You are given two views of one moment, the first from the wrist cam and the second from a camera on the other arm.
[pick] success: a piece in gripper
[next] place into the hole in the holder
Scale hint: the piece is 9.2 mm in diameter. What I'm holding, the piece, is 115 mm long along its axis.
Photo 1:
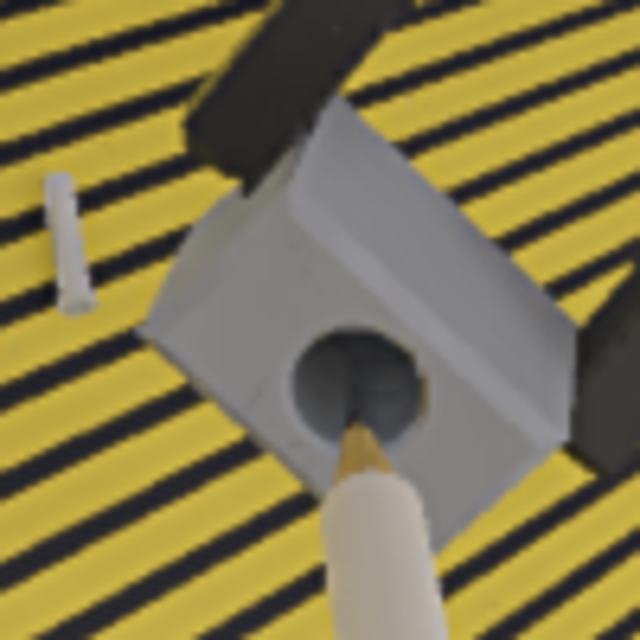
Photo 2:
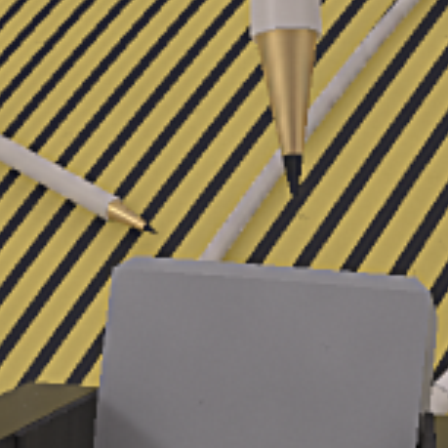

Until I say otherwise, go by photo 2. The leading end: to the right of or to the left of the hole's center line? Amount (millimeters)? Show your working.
Leading end at [294, 196], hole at [282, 277]
Gap along the axis ≈ 10.3 mm
Pushed straight in, it lands at [285, 275]
Its miss has a component of 2.7 px right
Scale that way ≈ 7.87 px/mm
Offset = 2.7 / 7.87 = 0.3 mm
=> 0.3 mm right
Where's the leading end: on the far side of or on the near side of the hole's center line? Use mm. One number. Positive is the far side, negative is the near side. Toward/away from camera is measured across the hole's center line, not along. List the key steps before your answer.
Photo 2: leading end at [294, 196], hole at [282, 277]
Photo 1: leading end at [354, 414], hole at [355, 393]
Let g be the gap along the axis, d the offset away from photo 2's camera, and s the offset to the right in photo 2
s ≈ 0.3 mm
In photo 2 it looks 10.5 mm out along the axis: 0.99 g - 0.15 d = 10.5
In photo 1 it looks 2.1 mm out along the axis: 0.42 g + 0.86 d - 0.28 s = 2.1
Solving: g = 10.2 mm, d = -2.5 mm
=> -2.5
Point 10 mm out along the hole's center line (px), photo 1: [343, 434]
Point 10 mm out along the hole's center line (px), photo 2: [291, 201]
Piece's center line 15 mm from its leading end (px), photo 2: [288, 81]
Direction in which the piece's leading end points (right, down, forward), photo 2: [0.07, 1.00, 0.05]
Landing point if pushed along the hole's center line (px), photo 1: [366, 372]
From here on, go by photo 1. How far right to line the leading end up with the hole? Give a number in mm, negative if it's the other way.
-0.4
